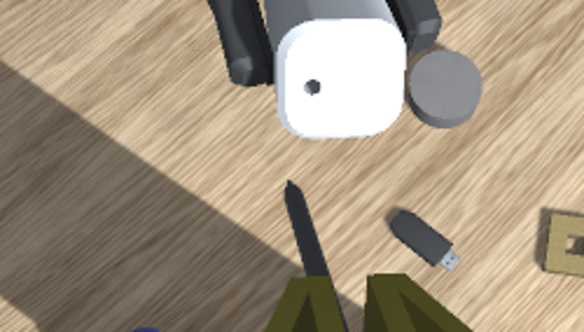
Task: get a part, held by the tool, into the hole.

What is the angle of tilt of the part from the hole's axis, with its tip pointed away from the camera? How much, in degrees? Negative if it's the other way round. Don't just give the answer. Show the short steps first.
If it were straight, the part would be seen about 35° from end-on
It's seen about 28° from end-on
Its rear end leans 35 - 28 = 7° nearer to the camera, so its tip points further from the camera
So: 7

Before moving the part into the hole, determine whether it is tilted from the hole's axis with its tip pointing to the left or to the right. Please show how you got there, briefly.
Tip at (288, 181)
20 mm back along its center line: (310, 251)
If it were straight, that would be at (299, 266)
The difference has a component of 13.6 px to the right
At about 7.77 px/mm, that's 13.6 / 7.77 = 1.8 mm
Its rear end leans asin(1.8 / 20) = 5° that way, so its tip points to the left
So: Left

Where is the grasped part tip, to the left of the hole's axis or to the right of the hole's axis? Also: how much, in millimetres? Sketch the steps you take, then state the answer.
Tip at (288, 181), hole at (312, 87)
Gap along the axis ≈ 29.1 mm
Pushed straight in, it lands at (277, 89)
Its miss has a component of 34.9 px to the left
Scale that way ≈ 5.58 px/mm
Offset = 34.9 / 5.58 = 6.3 mm
So: 6.3 mm left
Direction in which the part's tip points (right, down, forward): [-0.08, -0.24, 0.97]
